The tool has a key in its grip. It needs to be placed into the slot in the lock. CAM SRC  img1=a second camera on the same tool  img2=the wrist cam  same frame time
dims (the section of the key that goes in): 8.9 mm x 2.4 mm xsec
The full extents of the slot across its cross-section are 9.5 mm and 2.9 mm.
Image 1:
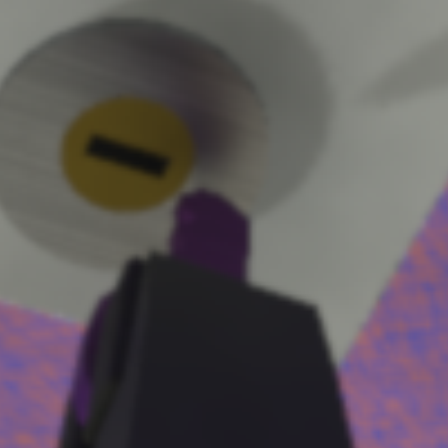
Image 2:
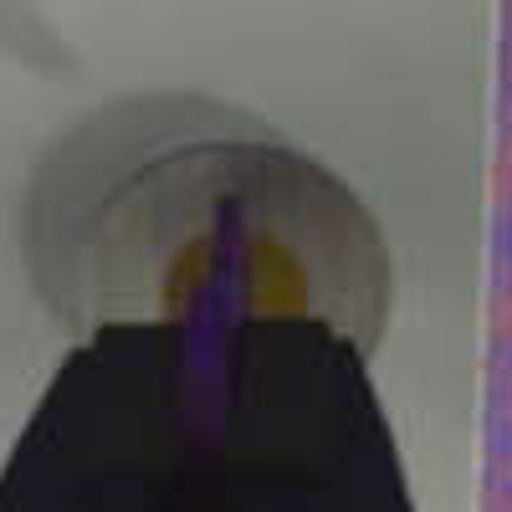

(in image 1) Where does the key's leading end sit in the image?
[209, 200]
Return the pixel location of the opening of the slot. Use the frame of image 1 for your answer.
[127, 156]
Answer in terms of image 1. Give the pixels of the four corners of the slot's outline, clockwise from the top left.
[92, 132], [172, 158], [162, 179], [82, 153]
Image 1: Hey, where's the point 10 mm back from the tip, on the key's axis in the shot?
[205, 248]
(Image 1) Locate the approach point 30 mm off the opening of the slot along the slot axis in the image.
[134, 321]
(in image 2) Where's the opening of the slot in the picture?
[236, 295]
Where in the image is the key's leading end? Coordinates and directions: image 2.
[233, 222]
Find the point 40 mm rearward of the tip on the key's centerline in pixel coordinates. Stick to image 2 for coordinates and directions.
[212, 489]
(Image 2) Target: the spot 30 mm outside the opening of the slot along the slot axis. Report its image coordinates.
[220, 452]
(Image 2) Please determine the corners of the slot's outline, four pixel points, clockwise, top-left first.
[220, 253], [249, 252], [251, 337], [223, 337]
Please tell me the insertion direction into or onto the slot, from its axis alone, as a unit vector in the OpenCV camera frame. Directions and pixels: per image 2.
[0.00, -0.39, 0.92]
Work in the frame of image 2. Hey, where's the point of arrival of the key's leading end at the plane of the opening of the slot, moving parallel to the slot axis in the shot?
[235, 207]
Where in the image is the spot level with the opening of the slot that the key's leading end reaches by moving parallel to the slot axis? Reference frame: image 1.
[207, 183]
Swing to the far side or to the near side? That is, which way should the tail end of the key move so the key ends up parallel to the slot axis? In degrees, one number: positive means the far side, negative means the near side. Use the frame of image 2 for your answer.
-6
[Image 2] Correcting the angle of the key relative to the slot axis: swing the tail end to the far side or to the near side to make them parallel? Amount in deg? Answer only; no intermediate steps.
near side, 6°
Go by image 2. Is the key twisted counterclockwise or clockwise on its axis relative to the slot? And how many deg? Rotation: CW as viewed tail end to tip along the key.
counterclockwise, 2°
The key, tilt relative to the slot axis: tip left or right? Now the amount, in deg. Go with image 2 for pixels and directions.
left, 1°
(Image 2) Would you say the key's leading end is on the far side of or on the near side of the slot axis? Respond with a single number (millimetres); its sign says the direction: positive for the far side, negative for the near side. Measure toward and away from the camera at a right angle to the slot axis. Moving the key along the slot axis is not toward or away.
-9.6
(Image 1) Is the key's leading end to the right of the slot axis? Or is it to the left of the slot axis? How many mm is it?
right, 8.6 mm
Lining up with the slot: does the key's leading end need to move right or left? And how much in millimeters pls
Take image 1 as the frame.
left, 8.6 mm
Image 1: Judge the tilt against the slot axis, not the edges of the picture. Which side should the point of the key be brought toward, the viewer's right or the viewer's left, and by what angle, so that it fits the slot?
The viewer's left, 6°
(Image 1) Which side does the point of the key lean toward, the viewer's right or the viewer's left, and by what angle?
The viewer's right, 6°
